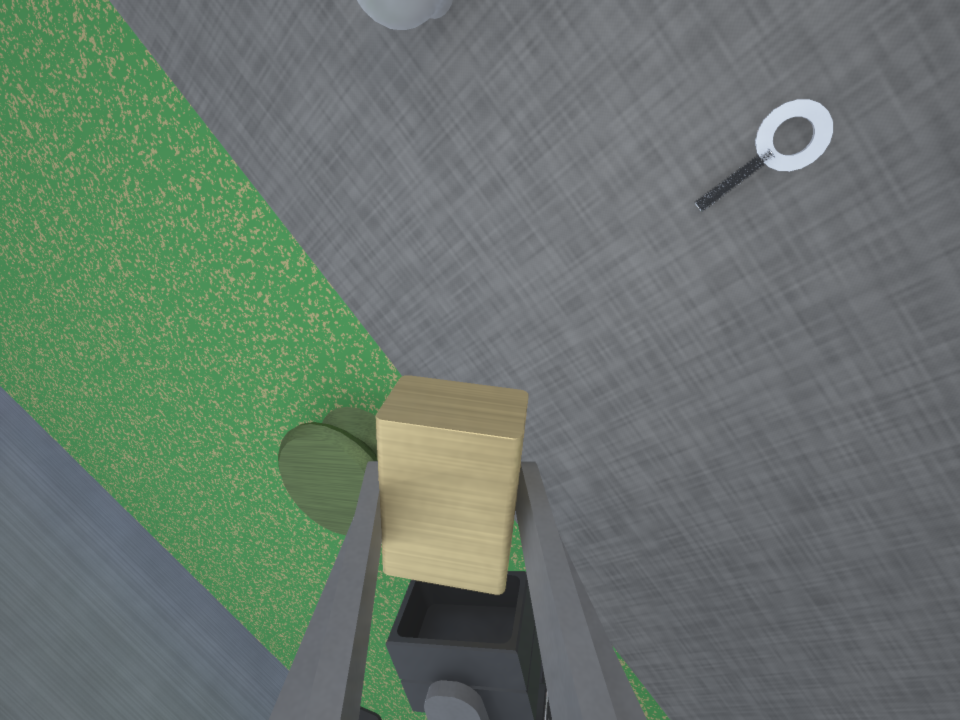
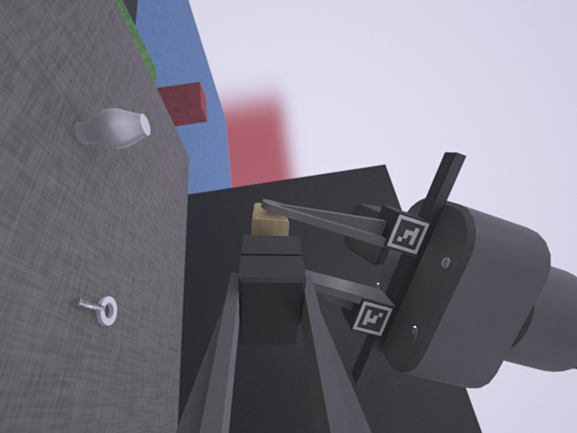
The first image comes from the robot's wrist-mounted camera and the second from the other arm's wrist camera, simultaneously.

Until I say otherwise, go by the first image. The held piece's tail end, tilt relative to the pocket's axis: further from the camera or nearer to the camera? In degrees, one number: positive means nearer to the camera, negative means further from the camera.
7
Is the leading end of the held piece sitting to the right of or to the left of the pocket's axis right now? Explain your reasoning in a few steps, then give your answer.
Leading end at (450, 553), pocket at (460, 604)
Gap along the axis ≈ 14.9 mm
Pushed straight in, it lands at (465, 604)
Its miss has a component of 5.3 px to the right
Scale that way ≈ 4.77 px/mm
Offset = 5.3 / 4.77 = 1.1 mm
Answer: Right
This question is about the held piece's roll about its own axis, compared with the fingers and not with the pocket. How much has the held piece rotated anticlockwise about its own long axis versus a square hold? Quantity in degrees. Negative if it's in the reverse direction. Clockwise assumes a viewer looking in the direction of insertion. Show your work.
Across its leading end, its midline runs from (393, 543) to (508, 562)
Square in the fingers, that would run from (390, 554) to (508, 551)
So it's rolled about 13° clockwise
Answer: -13
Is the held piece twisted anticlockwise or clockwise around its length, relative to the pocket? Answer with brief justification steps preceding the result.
Across its leading end, its midline runs from (393, 543) to (508, 562)
Matched to the pocket, that would run from (394, 541) to (508, 565)
So it's rolled about 3° anticlockwise
Answer: Anticlockwise
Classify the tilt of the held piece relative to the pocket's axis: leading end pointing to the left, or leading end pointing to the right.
Left
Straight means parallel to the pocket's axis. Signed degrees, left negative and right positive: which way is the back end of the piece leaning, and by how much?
+13°
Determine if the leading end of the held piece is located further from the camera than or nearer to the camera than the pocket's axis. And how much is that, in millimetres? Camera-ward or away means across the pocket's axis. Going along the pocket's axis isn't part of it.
Nearer, 0.4 mm
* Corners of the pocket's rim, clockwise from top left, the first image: (418, 572), (521, 575), (510, 644), (394, 636)
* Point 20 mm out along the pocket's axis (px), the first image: (438, 534)
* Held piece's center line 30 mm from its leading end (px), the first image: (455, 429)
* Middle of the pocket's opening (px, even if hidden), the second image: (269, 266)
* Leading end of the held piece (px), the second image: (268, 247)
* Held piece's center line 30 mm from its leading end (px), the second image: (267, 228)
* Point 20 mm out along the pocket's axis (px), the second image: (269, 238)
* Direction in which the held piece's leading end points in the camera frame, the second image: [0.09, 0.23, -0.97]
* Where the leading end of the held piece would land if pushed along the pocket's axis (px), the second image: (269, 269)
